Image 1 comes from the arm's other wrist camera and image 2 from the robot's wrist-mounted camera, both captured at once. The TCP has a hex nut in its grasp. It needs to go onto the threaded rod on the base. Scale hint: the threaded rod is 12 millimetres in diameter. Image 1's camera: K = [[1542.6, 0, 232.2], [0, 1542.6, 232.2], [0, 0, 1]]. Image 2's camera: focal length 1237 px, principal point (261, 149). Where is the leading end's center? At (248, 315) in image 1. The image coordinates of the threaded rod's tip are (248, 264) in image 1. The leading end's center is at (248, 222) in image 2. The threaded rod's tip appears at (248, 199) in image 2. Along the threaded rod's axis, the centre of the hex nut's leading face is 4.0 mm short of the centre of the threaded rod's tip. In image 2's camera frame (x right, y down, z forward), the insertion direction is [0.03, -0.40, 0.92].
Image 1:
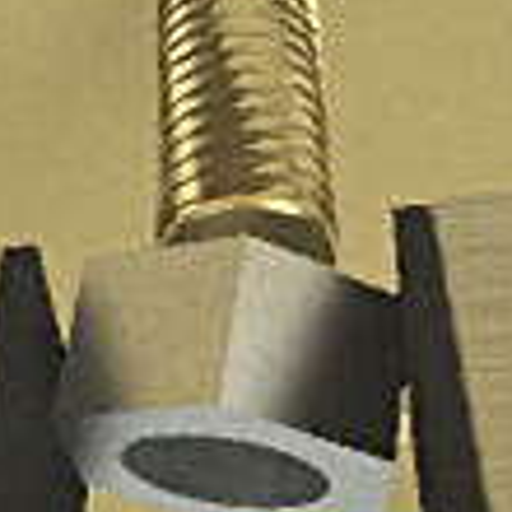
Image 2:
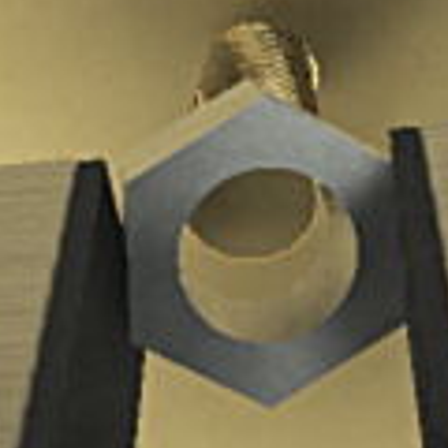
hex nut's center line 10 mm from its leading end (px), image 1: (224, 470)
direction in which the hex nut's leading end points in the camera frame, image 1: [0.15, -0.88, 0.45]
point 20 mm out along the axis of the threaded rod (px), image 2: (236, 334)
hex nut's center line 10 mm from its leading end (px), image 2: (268, 255)
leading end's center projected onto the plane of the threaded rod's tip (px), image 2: (250, 199)
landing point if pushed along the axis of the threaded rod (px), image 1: (246, 264)
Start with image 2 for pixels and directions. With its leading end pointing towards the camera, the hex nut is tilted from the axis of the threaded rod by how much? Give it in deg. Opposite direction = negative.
-14
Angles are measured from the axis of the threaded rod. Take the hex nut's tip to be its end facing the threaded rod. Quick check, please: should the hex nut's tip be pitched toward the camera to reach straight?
Yes
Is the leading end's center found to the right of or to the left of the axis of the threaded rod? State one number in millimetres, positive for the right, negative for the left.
0
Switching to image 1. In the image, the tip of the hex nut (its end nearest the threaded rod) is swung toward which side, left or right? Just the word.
right
